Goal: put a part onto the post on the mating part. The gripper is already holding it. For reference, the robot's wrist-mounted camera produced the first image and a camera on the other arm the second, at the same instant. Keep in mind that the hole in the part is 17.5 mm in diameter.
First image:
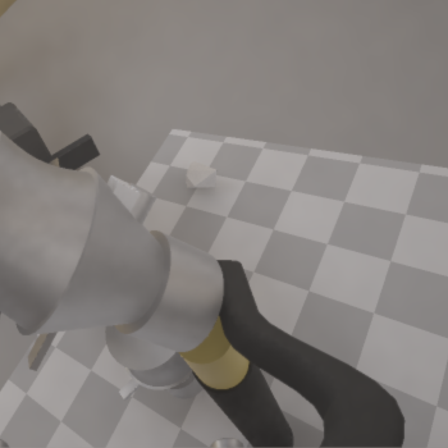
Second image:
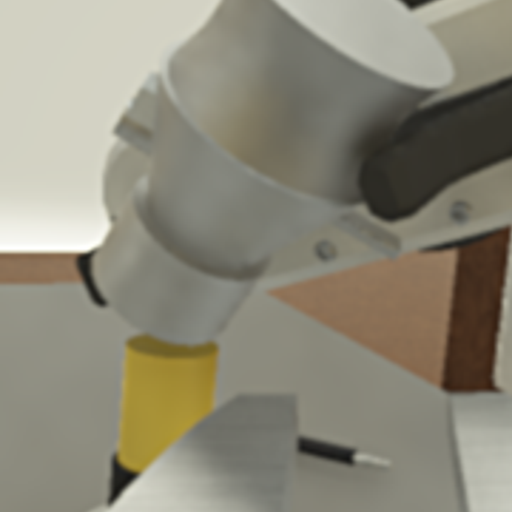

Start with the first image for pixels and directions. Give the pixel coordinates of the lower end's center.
(189, 300)
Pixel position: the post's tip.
(201, 332)
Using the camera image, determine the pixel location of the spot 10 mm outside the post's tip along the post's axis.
(192, 317)
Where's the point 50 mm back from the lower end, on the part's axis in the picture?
(18, 232)
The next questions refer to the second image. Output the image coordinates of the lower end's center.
(161, 289)
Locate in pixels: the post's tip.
(172, 344)
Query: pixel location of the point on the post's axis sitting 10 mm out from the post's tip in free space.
(176, 292)
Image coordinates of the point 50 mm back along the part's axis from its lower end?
(303, 74)
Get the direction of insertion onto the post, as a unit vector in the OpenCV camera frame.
[-0.10, 0.98, 0.15]
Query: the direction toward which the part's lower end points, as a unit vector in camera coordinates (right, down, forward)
[-0.53, 0.71, 0.46]
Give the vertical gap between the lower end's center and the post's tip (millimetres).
11 mm
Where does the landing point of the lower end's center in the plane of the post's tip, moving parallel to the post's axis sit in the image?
(156, 349)
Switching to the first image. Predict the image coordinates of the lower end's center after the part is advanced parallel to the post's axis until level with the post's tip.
(200, 317)
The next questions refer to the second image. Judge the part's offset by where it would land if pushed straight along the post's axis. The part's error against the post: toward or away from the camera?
Toward
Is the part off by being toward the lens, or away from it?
Toward the lens, 3 mm.
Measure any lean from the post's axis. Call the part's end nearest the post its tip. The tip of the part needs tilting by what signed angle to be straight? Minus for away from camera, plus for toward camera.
+26°
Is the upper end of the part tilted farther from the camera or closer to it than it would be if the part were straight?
closer
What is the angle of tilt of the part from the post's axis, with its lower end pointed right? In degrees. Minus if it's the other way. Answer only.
-24
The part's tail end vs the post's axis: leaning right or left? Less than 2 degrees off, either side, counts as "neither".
right
